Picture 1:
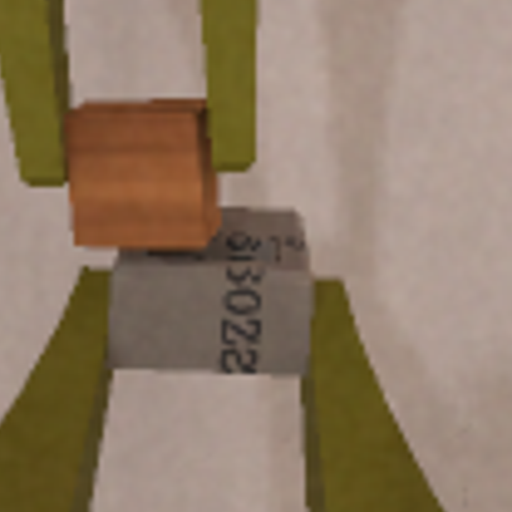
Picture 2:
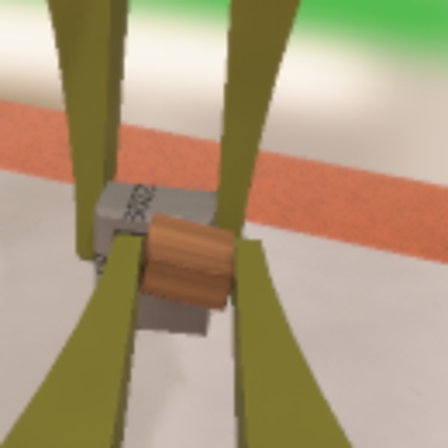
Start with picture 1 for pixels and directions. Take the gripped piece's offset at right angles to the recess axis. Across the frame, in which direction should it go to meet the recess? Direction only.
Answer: right

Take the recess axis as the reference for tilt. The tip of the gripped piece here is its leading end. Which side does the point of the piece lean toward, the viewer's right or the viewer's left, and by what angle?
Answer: The viewer's right, 8°

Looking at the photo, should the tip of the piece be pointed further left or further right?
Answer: It should be pointed further left.

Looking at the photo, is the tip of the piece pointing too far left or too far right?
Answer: It's pointing too far right.

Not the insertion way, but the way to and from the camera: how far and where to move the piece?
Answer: 6.9 mm farther from the camera

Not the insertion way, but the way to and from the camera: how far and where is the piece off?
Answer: 6.9 mm too close to the camera
